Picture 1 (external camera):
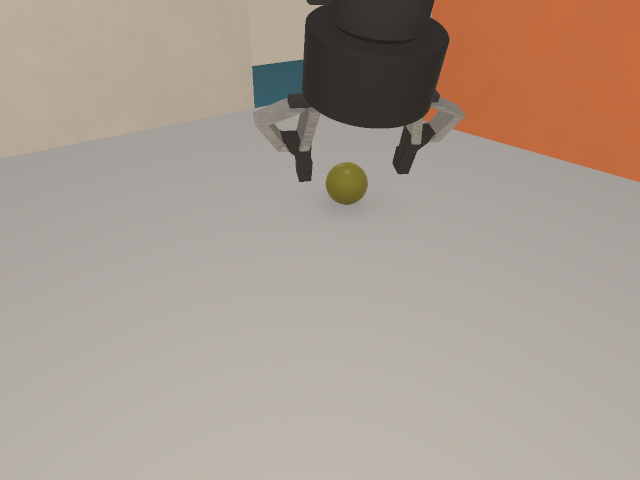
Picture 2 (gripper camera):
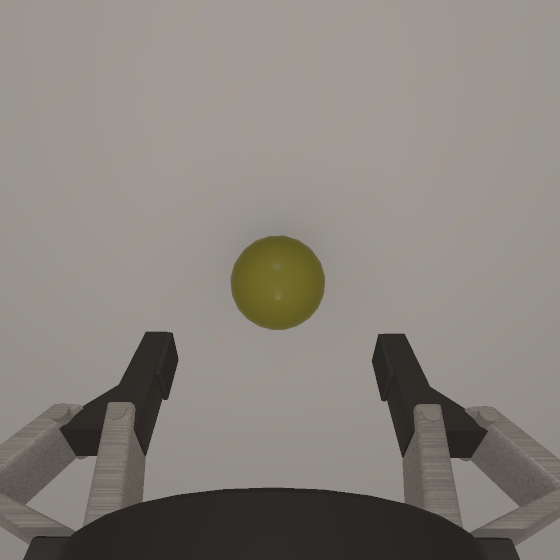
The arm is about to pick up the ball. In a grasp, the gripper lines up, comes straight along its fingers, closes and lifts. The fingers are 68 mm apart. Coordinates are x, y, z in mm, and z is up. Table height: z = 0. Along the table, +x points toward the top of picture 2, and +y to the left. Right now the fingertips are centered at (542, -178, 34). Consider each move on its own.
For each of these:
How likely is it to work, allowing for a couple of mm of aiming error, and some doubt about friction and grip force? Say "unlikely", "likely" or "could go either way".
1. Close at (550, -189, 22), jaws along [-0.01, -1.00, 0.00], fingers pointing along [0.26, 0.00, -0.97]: could go either way
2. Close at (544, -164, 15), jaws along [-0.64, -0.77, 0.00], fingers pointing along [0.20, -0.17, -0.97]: unlikely
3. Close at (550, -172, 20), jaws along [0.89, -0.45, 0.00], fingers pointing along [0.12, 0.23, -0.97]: likely
